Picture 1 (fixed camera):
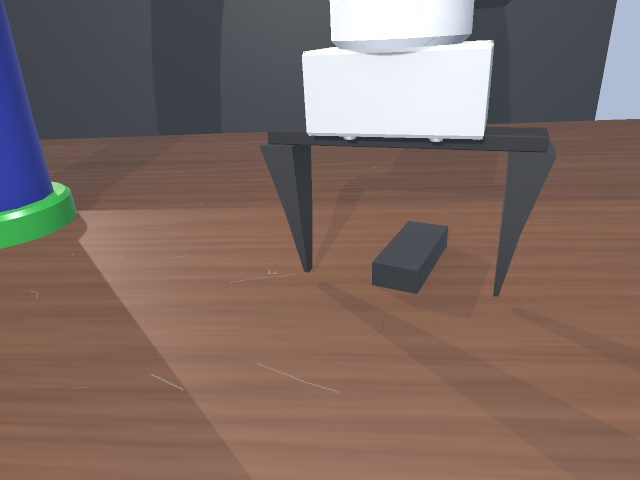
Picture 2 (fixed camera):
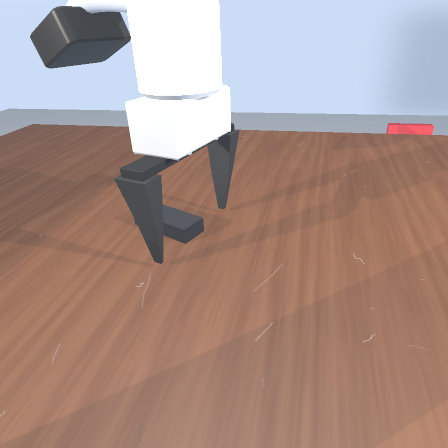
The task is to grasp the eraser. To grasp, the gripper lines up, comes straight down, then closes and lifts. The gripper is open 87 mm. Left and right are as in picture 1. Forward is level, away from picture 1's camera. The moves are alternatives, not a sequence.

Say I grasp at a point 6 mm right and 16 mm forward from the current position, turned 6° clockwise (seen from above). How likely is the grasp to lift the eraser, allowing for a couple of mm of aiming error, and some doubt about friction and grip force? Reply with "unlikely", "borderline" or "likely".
likely

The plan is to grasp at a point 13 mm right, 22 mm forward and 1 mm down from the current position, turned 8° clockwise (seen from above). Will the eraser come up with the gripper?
Yes

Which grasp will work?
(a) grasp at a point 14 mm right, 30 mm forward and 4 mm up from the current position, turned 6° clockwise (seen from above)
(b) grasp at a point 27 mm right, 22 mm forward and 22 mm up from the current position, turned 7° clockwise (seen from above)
(a)

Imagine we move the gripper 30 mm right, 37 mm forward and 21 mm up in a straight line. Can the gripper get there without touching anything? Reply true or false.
true

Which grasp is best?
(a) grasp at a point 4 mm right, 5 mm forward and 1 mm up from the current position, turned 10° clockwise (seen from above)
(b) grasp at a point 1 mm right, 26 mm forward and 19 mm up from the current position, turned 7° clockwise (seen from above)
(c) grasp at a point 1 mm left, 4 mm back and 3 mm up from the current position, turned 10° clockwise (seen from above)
(a)

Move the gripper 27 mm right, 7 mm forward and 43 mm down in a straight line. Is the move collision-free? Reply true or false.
false

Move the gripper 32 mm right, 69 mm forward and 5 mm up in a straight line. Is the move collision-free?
Yes.

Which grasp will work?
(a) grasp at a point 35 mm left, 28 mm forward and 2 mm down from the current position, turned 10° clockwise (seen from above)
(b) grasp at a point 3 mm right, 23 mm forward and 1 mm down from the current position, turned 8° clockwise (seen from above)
(b)

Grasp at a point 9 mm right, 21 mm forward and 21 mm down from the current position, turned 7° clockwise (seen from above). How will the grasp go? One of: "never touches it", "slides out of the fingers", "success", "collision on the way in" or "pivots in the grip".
collision on the way in

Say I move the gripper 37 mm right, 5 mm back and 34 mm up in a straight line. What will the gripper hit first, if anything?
Nothing
